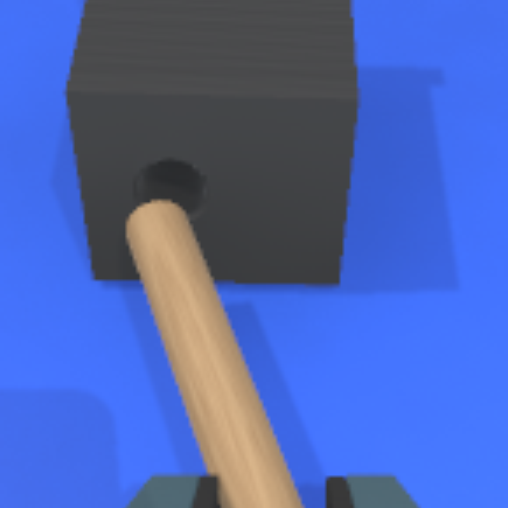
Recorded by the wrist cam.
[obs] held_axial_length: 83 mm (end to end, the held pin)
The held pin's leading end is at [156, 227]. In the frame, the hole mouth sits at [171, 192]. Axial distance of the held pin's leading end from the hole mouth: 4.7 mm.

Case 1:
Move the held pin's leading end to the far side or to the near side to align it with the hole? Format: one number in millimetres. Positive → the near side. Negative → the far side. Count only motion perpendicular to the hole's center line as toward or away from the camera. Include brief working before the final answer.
Tip at [156, 227], hole at [171, 192]
Gap along the axis ≈ 4.7 mm
Pushed straight in, it lands at [158, 207]
Its miss has a component of 17.2 px to the far side
Scale that way ≈ 5.26 px/mm
Offset = 17.2 / 5.26 = 3.3 mm
Final answer: 3.3
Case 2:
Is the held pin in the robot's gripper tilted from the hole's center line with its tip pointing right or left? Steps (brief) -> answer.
Tip at [156, 227]
50 mm back along its center line: [249, 475]
If it were straight, that would be at [127, 485]
The difference has a component of 119.8 px right
At about 7.92 px/mm, that's 119.8 / 7.92 = 15.1 mm
Its back end leans asin(15.1 / 50) = 18° that way, so its tip points left
Final answer: left
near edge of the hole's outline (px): [175, 163]
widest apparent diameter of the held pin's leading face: 63 px
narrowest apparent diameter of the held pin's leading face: 50 px
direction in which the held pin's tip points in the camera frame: [-0.29, -0.78, 0.55]
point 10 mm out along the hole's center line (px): [167, 234]
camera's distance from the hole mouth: 16.5 cm
